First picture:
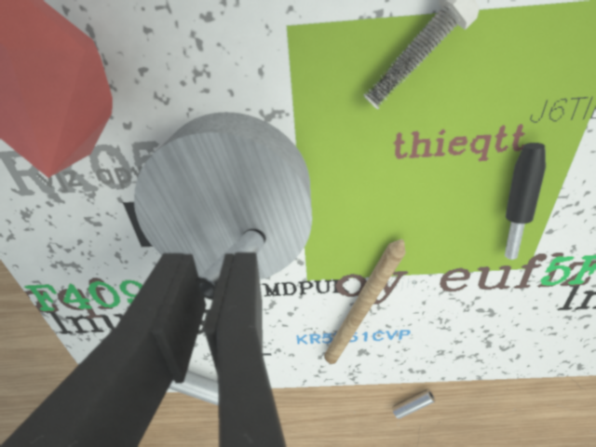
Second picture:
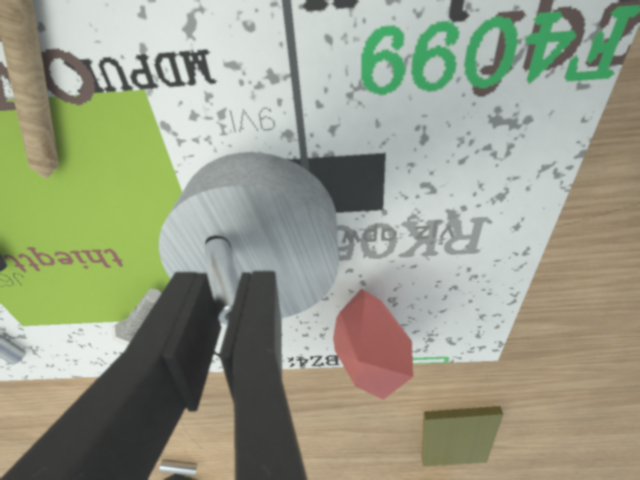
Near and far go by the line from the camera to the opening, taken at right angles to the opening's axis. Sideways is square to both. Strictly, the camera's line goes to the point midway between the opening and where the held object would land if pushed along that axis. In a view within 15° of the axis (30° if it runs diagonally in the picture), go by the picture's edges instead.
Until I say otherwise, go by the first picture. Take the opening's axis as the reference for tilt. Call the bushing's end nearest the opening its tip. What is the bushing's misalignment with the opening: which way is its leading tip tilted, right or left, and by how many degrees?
Right, 22 degrees
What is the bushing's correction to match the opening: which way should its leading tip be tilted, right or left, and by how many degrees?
Left, 22 degrees
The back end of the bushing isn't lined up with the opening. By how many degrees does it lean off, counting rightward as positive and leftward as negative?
-22°
